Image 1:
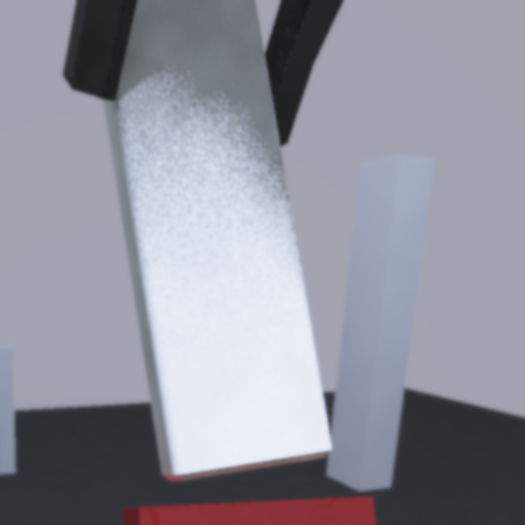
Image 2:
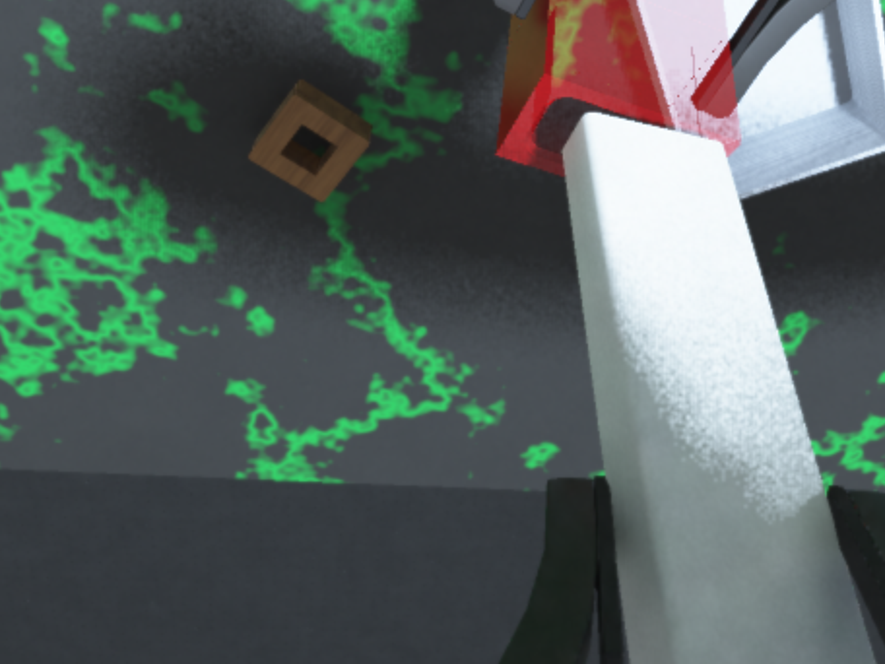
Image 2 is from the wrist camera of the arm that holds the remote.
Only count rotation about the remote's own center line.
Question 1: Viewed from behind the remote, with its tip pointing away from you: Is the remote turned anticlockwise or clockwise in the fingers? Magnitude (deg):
21° clockwise
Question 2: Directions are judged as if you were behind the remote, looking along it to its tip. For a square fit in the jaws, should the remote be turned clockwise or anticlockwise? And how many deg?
21° anticlockwise
